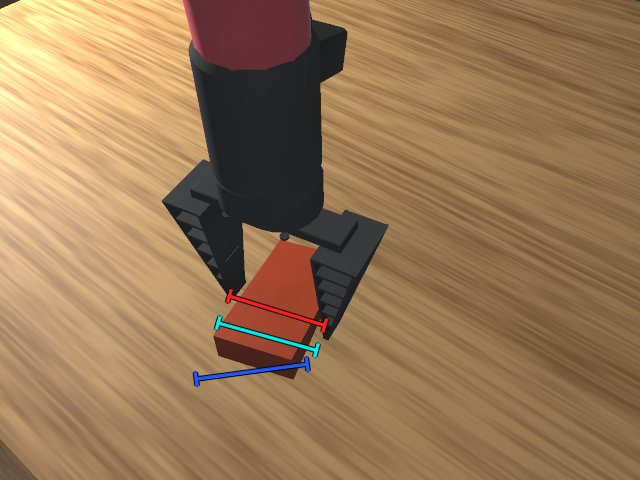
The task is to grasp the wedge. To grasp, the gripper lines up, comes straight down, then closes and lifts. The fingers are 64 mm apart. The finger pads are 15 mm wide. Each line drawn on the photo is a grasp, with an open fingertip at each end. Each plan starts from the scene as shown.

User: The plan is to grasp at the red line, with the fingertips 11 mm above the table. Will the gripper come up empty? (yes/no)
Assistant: no

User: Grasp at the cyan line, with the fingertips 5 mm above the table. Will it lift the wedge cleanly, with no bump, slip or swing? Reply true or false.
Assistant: true
